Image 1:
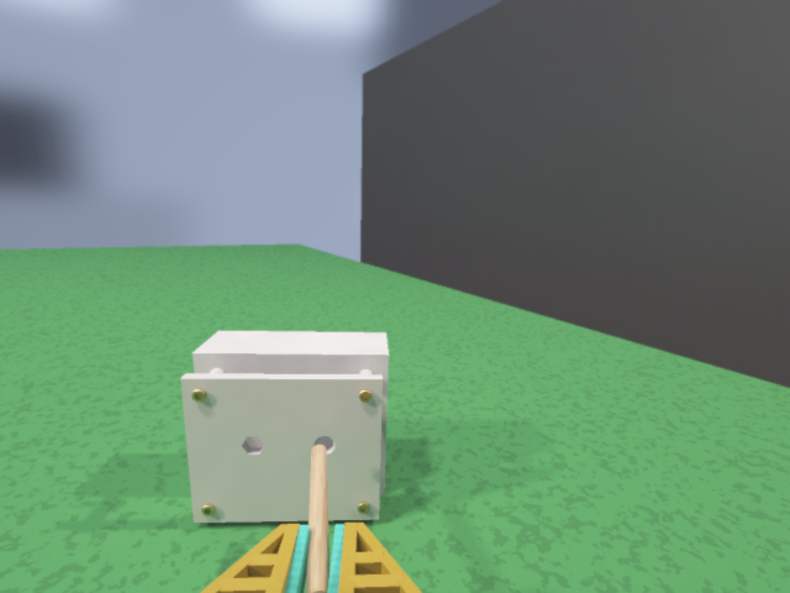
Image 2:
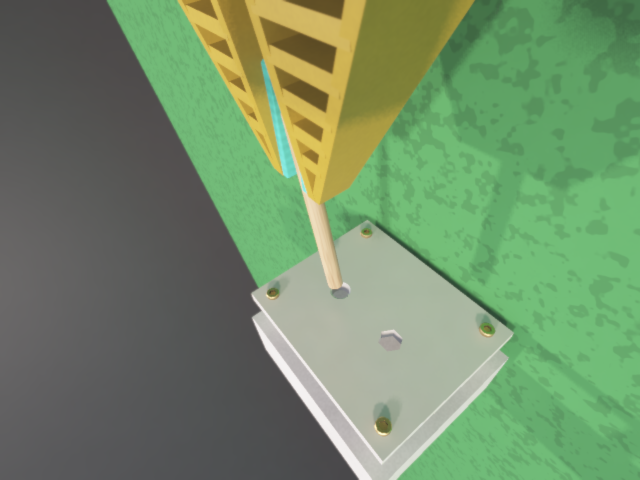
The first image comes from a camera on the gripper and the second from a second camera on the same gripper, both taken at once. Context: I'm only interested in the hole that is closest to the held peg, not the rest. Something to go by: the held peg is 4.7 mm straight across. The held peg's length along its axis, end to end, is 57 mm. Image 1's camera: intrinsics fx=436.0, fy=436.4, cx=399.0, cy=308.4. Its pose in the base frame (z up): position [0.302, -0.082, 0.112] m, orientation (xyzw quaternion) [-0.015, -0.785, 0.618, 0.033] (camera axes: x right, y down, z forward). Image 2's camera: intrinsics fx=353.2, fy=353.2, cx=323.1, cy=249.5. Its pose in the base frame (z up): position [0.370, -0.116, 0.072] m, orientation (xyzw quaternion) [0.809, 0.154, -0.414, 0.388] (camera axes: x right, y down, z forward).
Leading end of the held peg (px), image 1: [319, 450]
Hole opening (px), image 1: [324, 445]
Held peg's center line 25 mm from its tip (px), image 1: [318, 497]
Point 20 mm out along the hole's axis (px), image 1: [317, 482]
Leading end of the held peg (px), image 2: [335, 283]
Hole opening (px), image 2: [340, 290]
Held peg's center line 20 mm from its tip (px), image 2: [324, 239]
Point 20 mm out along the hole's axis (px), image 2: [337, 252]
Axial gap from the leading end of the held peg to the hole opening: 7.2 mm
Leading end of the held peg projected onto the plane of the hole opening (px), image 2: [336, 296]
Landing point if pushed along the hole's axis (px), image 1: [321, 438]
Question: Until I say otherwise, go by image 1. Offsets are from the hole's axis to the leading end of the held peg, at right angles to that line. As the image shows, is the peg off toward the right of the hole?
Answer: No
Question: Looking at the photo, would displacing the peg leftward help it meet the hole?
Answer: No
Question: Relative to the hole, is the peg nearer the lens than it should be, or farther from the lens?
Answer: Nearer
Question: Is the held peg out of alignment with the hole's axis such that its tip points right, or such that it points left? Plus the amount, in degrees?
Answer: 6° left
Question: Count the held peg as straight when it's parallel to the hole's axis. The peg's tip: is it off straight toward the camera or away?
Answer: Away, by 4°.
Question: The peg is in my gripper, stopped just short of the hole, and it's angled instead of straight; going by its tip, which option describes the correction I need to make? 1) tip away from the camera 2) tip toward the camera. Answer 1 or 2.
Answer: 2
